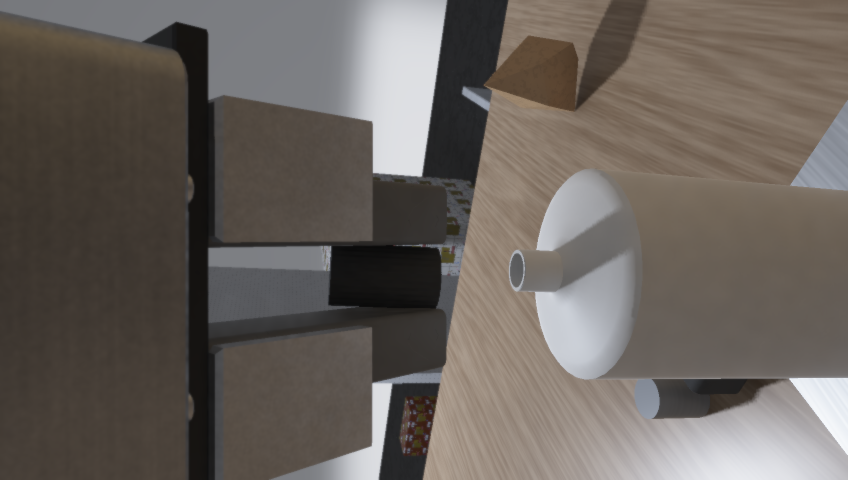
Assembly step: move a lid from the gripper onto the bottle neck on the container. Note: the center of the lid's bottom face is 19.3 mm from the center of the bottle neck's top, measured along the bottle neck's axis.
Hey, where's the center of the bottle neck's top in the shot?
(516, 270)
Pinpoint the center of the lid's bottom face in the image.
(435, 278)
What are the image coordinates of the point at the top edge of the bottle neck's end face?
(517, 249)
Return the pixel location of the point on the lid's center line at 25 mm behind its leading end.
(331, 273)
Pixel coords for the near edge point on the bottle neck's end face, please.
(525, 270)
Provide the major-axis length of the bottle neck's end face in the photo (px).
42 px
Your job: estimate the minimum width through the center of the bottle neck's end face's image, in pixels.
16 px
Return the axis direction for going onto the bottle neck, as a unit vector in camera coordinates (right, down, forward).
[0.97, 0.05, 0.24]
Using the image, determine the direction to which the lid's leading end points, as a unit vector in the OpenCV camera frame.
[0.98, 0.05, 0.17]
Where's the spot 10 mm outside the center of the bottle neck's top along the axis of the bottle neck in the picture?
(477, 268)
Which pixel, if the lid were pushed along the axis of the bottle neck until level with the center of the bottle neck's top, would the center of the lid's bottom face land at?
(509, 281)
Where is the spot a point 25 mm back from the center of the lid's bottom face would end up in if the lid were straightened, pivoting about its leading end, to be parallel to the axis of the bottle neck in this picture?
(331, 274)
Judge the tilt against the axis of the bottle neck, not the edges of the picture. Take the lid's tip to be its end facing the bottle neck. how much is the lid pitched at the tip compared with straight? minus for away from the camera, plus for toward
+4°
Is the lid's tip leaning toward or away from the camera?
It's leaning toward the camera.
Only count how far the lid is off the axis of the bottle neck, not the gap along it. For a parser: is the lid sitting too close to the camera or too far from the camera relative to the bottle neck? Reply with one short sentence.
It is too far from the camera.
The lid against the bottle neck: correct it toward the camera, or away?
toward the camera
